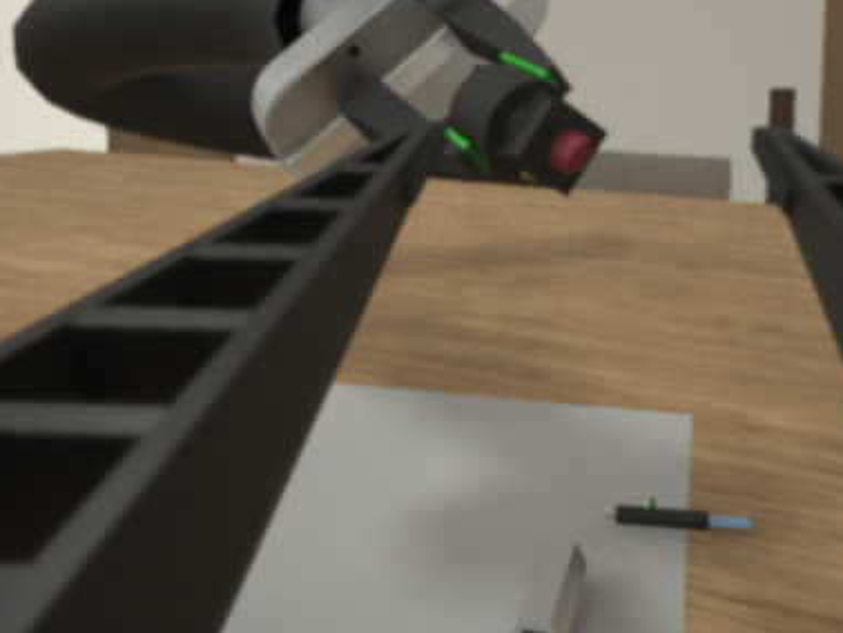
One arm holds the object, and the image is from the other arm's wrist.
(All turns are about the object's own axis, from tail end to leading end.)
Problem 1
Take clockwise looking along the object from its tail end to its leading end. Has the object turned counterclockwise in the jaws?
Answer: No
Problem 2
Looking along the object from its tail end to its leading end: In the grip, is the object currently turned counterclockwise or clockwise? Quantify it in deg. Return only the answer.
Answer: Clockwise, 16°
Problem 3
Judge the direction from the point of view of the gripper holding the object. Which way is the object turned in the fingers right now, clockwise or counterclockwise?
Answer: Clockwise
